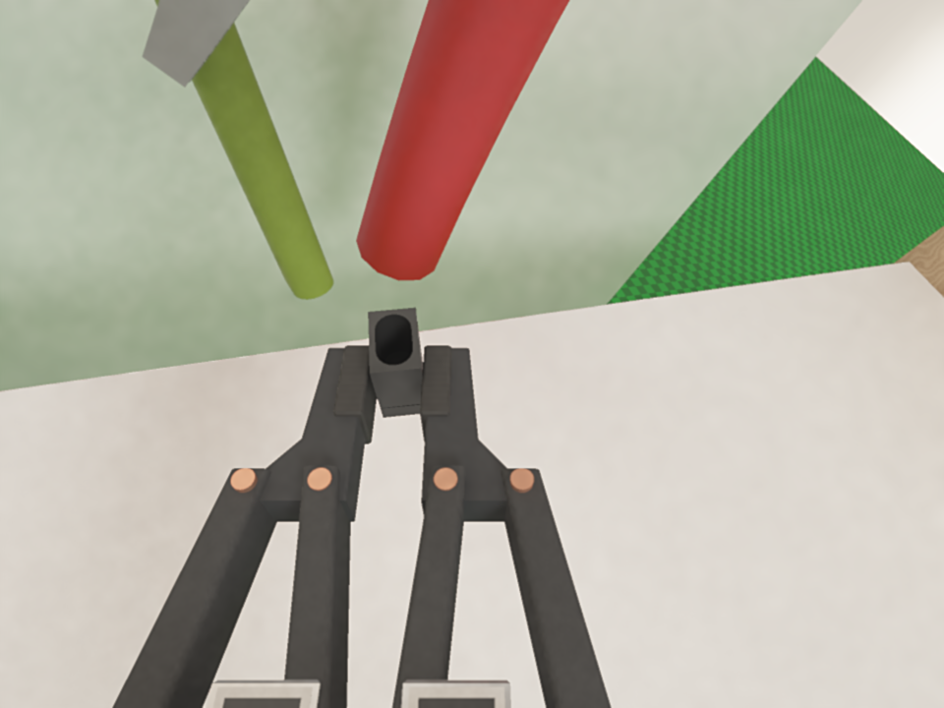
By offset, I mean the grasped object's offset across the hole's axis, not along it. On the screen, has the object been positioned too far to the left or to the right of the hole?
It has been positioned too far to the left.
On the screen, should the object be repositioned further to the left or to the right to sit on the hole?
It should be repositioned further to the right.
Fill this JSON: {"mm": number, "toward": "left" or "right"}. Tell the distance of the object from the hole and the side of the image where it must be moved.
{"mm": 13.1, "toward": "right"}
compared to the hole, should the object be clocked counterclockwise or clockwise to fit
clockwise
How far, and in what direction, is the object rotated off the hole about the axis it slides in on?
25 degrees counterclockwise
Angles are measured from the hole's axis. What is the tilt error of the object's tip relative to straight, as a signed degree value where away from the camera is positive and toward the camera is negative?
-14°
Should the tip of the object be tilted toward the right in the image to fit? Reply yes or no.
no
